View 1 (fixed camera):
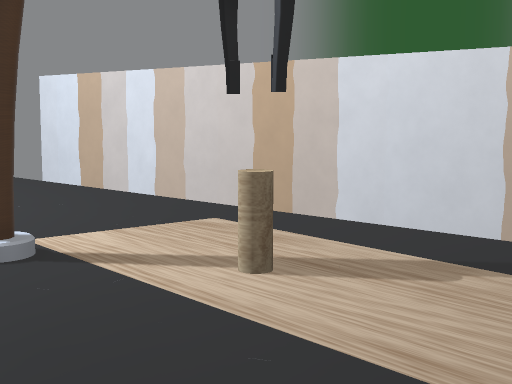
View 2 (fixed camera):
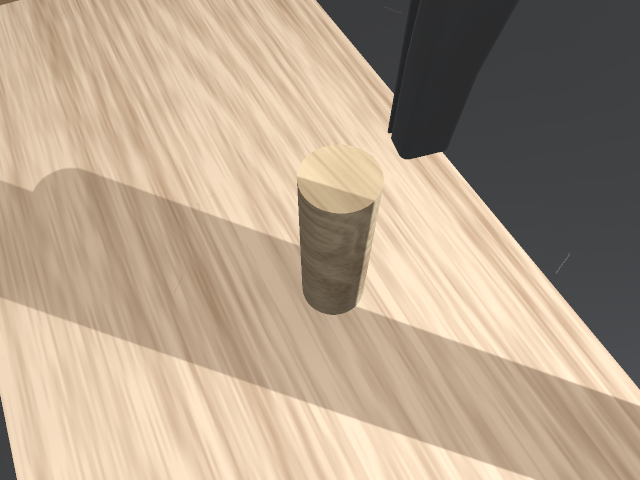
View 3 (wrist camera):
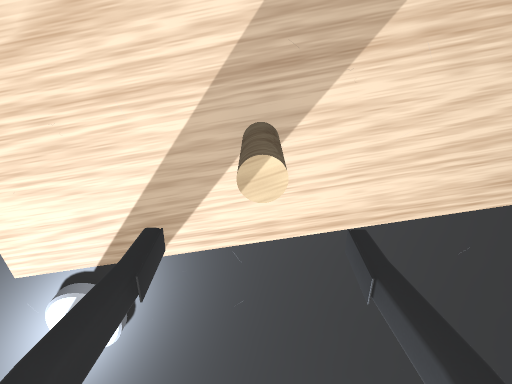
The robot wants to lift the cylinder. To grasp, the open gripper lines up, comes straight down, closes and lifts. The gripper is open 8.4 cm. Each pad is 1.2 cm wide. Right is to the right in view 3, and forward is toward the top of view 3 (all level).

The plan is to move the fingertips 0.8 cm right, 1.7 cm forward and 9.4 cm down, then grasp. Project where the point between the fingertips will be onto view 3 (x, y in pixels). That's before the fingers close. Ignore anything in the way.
(267, 147)

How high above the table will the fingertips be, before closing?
8.4 cm

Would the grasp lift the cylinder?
No
